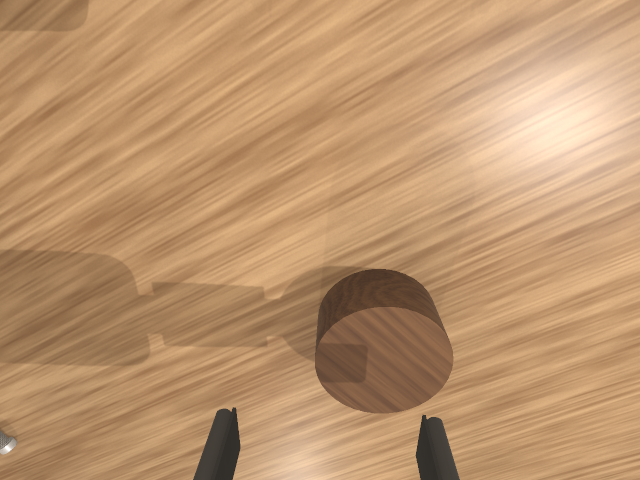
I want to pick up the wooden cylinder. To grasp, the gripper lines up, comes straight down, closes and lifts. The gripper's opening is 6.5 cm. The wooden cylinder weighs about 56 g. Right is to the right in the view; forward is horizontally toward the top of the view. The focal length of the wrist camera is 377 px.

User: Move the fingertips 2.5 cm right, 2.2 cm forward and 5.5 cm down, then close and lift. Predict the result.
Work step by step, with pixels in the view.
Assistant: Open fingertips: [314, 295] and [454, 299]
Their height above the table: 1.2 cm
Way in: clear.
The fingers overlap it by 2.0 cm from their tips.
Width at the pads: 5.5 cm
Once gripped, the pads press on it about 20° from head-on.
Weight: about 56 g
Center of mass: [379, 340], 2.2 cm horizontally from the middle of where it's gripped
The pads can hold that.
Answer: It's held firmly, and lifts cleanly.

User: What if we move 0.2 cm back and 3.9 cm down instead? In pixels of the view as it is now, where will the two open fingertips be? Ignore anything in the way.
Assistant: [259, 357] and [401, 362]
